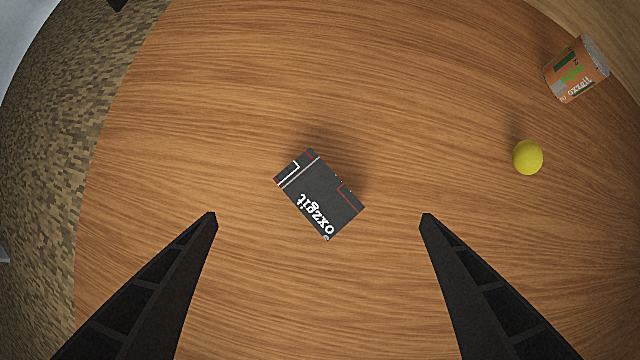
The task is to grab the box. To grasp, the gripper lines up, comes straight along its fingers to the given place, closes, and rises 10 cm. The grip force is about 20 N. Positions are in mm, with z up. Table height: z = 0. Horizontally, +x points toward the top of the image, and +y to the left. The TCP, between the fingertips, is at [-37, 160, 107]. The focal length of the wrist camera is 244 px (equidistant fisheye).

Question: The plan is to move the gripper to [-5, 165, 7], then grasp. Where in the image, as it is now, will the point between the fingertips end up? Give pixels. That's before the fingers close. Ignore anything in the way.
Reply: [313, 189]

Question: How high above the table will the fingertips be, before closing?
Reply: 7 mm

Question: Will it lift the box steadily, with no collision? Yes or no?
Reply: Yes

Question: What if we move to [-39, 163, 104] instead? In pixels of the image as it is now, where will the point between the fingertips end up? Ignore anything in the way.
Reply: [313, 228]

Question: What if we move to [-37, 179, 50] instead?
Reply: [290, 225]
